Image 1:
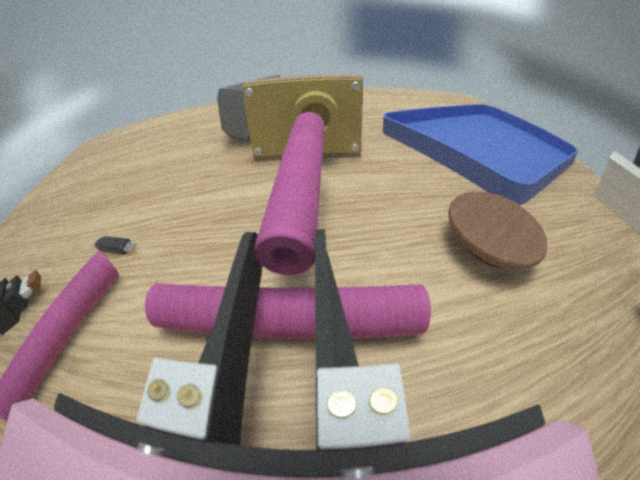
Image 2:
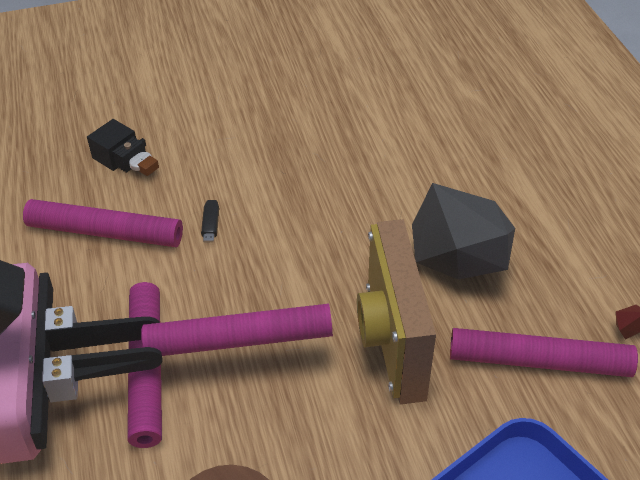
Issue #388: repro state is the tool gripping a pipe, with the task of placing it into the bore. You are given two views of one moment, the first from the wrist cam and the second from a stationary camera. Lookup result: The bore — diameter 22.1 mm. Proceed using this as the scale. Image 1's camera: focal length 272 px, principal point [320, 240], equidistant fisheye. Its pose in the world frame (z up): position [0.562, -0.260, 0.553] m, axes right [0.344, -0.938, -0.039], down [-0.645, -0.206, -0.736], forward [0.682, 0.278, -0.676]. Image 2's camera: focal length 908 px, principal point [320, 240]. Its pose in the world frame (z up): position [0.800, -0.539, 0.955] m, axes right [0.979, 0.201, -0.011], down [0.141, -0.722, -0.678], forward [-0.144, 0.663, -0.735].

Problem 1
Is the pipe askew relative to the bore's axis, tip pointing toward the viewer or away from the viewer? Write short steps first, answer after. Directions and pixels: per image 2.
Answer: If it were straight, the pipe would be seen about 85° from end-on
It's seen about 88° from end-on
Its tail end leans 88 - 85 = 3° away from the viewer, so its tip points toward the viewer
Answer: toward
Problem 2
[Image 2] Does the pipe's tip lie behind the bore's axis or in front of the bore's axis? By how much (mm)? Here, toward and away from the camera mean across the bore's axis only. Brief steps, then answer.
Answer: Image 2: tip at [330, 319], bore at [361, 320]
Image 1: tip at [309, 126], bore at [315, 117]
Let g be the gap along the axis, d the offset away from image 2's camera, and s the offset downward in image 2
s ≈ -2.5 mm
In image 2 it looks 19.4 mm out along the axis: 0.99 g + 0.12 d = 19.4
In image 1 it looks 7.0 mm out along the axis: 0.29 g + 0.83 d + 0.48 s = 7.0
Solving: g = 19.2 mm, d = 3.2 mm
Answer: behind, 3.2 mm
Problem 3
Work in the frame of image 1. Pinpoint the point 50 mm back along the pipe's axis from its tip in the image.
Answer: [302, 159]
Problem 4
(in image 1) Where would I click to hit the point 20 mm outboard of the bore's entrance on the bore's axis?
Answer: [314, 125]
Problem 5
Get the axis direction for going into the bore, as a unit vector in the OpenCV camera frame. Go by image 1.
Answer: [0.01, -0.68, 0.74]
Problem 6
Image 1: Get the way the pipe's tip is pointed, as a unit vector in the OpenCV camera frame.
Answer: [0.04, -0.70, 0.71]
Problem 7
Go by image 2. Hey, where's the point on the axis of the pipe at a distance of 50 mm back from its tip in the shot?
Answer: [253, 328]
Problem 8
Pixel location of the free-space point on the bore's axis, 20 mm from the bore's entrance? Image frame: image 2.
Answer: [330, 323]
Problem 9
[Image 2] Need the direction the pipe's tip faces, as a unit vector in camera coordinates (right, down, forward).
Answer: [0.99, -0.11, 0.04]
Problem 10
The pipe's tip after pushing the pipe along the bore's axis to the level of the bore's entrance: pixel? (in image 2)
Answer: [360, 316]
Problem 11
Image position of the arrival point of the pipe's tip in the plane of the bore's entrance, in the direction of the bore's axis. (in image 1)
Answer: [310, 118]
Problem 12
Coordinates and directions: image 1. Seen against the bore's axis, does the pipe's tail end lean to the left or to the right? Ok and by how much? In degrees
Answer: left, 1 degree
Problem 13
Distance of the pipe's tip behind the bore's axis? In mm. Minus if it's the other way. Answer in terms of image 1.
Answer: 1.7
